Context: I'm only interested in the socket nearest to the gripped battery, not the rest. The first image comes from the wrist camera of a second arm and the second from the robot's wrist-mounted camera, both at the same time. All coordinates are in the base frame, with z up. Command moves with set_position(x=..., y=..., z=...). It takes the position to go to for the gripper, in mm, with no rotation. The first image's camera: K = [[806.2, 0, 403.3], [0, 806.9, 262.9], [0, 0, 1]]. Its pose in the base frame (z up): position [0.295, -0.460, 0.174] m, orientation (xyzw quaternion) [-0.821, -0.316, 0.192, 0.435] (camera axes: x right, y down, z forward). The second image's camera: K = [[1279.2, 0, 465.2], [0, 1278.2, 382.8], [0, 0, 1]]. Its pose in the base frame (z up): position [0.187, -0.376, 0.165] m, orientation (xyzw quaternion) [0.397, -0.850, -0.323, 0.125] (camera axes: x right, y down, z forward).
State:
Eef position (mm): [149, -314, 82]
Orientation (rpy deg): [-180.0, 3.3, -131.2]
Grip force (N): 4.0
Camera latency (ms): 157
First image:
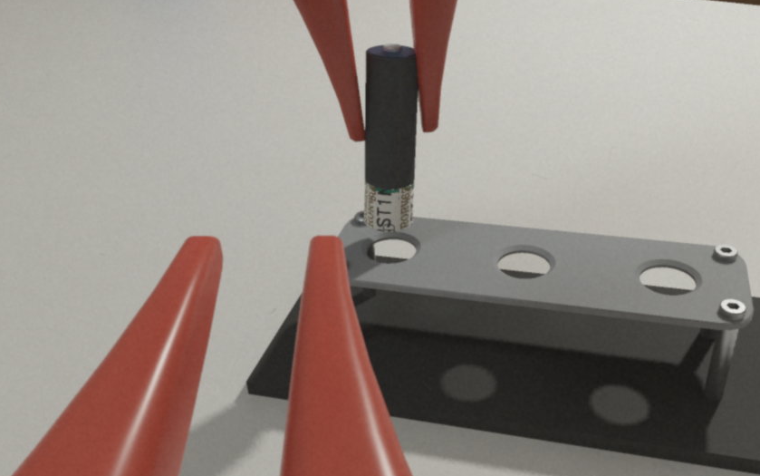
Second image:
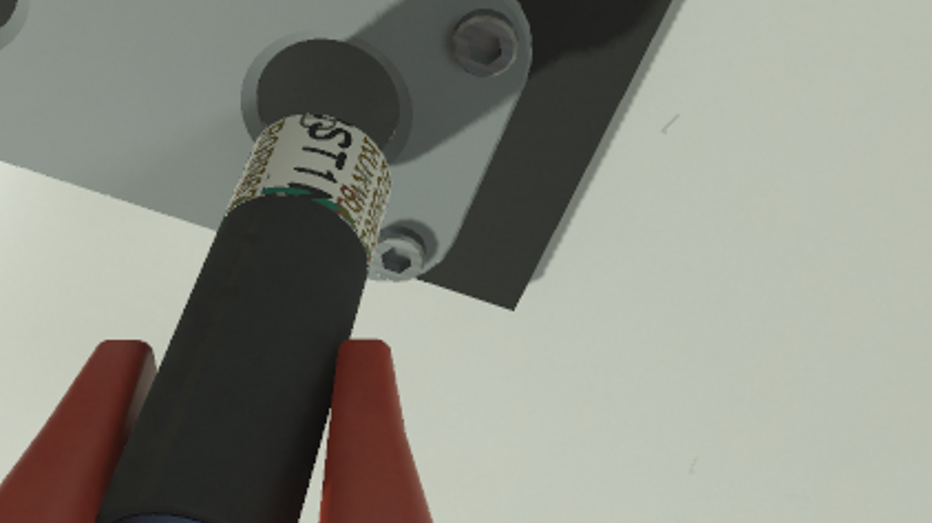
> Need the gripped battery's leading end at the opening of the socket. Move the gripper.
set_position(x=152, y=-316, z=75)
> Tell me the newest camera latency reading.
157 ms
